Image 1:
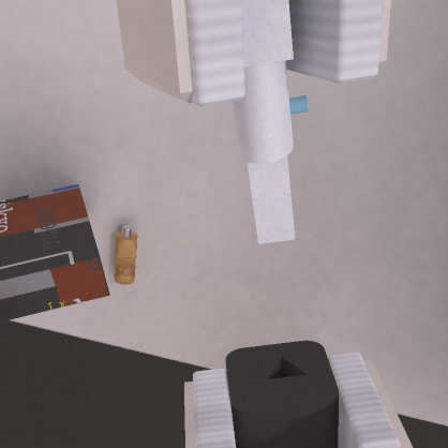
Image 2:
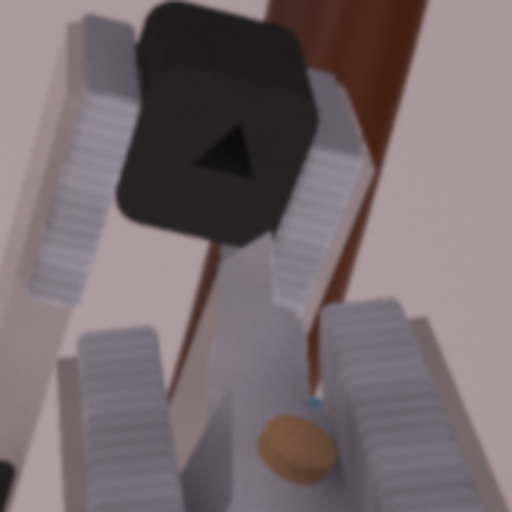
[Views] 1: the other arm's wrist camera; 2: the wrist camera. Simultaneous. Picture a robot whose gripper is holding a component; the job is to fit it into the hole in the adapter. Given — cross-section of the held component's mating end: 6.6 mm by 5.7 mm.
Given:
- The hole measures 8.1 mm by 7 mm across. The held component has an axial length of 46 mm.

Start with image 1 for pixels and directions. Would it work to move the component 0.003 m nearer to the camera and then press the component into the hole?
Not yet. Tilt the component's tail end 3.1° to the right and 3.6° further from the camera, pivoting on its tip. Roll it 5.2° anticlockwise, as seen from its tail end. Then make that move, and slide it straight in.
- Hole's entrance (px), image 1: [285, 370]
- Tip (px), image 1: [276, 237]
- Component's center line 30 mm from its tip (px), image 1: [255, 59]
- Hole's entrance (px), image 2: [228, 155]
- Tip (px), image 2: [255, 258]
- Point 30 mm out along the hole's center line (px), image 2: [249, 290]
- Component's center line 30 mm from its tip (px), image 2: [258, 443]
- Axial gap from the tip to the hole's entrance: 0.028 m
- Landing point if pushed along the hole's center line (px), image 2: [235, 135]
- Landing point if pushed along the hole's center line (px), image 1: [283, 362]
